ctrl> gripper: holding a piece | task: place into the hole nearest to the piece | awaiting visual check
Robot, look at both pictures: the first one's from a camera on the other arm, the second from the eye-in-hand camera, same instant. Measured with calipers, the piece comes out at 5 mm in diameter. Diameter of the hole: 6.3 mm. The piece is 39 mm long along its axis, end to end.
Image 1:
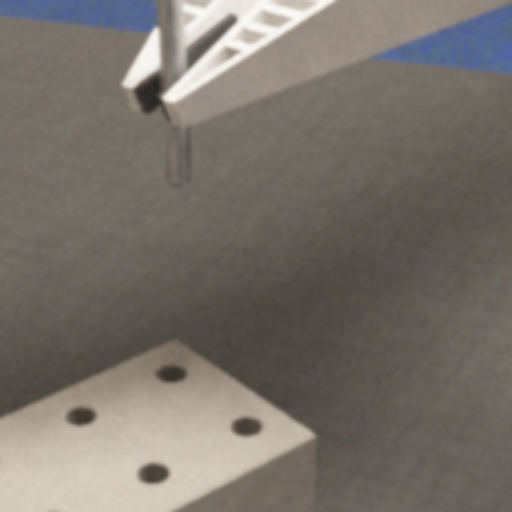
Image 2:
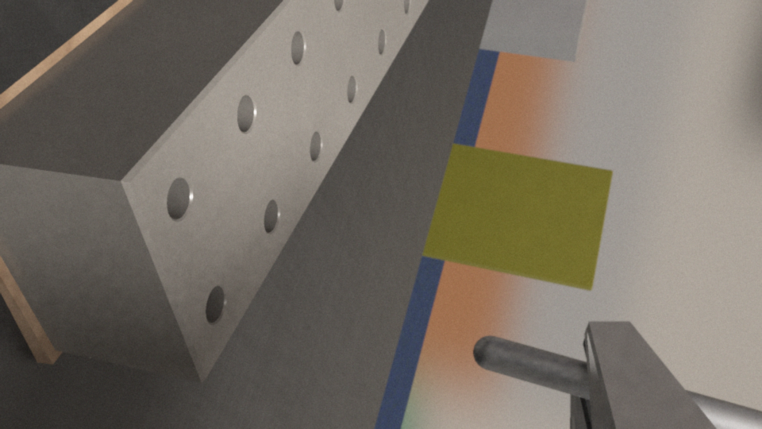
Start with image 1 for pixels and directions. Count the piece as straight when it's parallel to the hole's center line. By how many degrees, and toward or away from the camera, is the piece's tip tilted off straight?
6 degrees, toward the camera.
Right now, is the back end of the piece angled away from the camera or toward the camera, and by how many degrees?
Away from the camera, 6 degrees
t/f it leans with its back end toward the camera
false
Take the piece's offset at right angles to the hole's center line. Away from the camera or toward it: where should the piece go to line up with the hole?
Away from it
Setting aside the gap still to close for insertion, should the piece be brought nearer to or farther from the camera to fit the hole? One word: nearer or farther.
farther
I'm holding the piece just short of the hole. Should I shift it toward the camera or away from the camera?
I should shift it away from the camera.
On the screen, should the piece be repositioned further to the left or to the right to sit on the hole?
It should be repositioned further to the left.
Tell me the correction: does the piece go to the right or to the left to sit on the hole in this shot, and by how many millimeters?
To the left, 2.1 millimeters
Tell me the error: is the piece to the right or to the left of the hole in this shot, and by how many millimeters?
To the right, 2.1 millimeters
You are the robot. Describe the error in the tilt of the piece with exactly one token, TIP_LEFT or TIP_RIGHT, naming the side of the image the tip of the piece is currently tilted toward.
TIP_RIGHT
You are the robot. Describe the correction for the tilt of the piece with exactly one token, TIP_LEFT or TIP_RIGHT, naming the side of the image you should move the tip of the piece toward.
TIP_LEFT
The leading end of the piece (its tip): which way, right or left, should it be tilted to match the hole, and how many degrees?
Left, 2°
